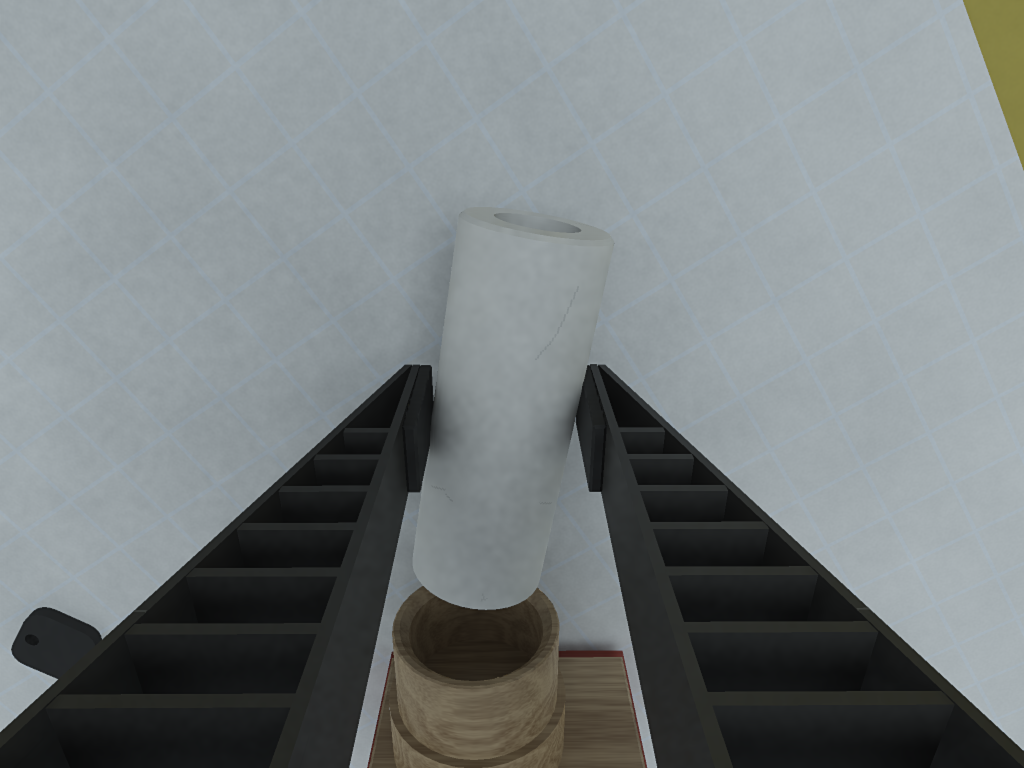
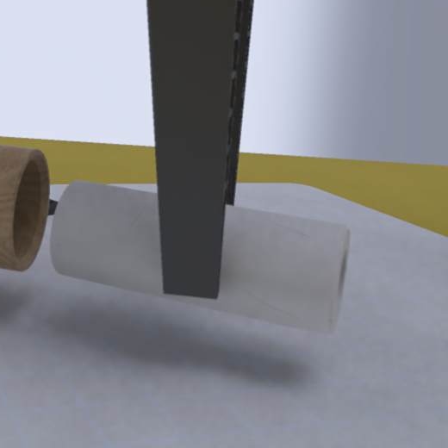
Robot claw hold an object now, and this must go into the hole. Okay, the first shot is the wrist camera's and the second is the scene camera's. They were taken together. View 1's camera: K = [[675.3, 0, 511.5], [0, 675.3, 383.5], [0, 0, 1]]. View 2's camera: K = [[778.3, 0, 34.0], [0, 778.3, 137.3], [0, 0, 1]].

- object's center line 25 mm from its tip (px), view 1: (493, 469)
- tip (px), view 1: (476, 565)
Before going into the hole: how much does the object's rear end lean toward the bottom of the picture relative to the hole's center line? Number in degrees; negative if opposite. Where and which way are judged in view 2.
3
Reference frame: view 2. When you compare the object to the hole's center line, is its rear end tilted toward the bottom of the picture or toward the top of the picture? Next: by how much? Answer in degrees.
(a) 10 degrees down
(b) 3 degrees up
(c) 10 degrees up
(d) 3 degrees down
d
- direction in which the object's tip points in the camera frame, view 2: [-0.88, -0.13, 0.45]
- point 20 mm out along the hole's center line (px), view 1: (474, 549)
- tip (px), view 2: (71, 227)
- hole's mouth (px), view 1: (476, 621)
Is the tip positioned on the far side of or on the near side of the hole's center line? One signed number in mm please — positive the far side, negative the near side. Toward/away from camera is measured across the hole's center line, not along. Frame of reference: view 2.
0.8
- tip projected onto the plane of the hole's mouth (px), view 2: (31, 221)
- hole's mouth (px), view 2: (31, 210)
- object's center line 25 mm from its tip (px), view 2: (148, 242)
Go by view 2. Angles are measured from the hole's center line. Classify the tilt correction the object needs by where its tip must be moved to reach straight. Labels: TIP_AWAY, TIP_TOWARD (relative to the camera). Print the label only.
TIP_TOWARD
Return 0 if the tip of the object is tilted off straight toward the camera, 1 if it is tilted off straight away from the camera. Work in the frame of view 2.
1
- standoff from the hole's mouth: 13.0 mm
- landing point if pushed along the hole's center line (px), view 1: (477, 610)
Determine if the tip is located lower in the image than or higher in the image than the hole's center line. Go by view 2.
lower
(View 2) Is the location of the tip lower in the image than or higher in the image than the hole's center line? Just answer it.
lower
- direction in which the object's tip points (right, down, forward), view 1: [-0.16, 0.92, 0.37]
